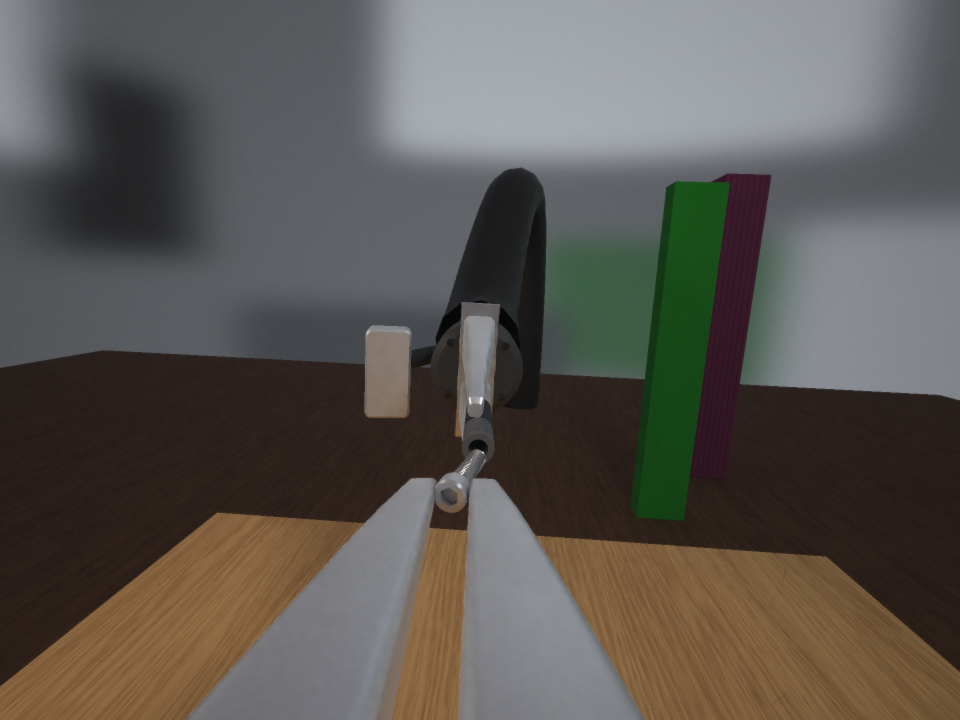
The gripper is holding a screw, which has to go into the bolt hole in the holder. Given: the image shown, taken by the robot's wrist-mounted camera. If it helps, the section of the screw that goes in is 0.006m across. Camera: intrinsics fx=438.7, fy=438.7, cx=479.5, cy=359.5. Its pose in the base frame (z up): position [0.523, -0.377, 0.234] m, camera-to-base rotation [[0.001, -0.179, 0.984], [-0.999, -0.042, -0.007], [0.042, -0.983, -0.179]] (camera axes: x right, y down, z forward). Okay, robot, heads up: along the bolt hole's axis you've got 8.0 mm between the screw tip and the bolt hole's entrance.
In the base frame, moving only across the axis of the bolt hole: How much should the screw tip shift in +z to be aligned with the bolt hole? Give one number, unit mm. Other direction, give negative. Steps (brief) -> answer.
Move right ≈ 0.2 mm, along [0.00, -1.00, 0.03]
Move away from the camera ≈ 0.1 mm, along [0.00, -0.03, -1.00]
z: 0.2 × 0.03 + 0.1 × -1.0 = -0.1 mm
Final answer: -0.1
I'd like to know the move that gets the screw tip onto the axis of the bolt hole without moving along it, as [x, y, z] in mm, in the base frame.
[0.0, -0.2, -0.1]
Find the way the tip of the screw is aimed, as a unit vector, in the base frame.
[0.97, -0.26, -0.02]
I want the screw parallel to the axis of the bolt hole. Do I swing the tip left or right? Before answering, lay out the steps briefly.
Tip at (477, 457)
20 mm back along its center line: (458, 483)
If it were straight, that would be at (477, 486)
The difference has a component of 18.3 px left
At about 3.57 px/mm, that's 18.3 / 3.57 = 5.1 mm
Its tail end leans asin(5.1 / 20) = 15° that way, so its tip points right
Final answer: Left
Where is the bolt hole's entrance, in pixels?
(478, 448)
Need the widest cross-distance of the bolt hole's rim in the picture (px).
20
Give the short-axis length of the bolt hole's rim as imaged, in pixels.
19
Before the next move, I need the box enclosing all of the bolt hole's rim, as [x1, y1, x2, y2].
[468, 439, 488, 458]
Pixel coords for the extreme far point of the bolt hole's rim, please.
(478, 458)
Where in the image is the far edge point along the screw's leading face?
(477, 466)
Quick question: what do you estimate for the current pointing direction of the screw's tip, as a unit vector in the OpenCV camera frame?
[0.26, -0.15, 0.96]
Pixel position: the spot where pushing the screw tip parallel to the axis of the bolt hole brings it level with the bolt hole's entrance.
(477, 448)
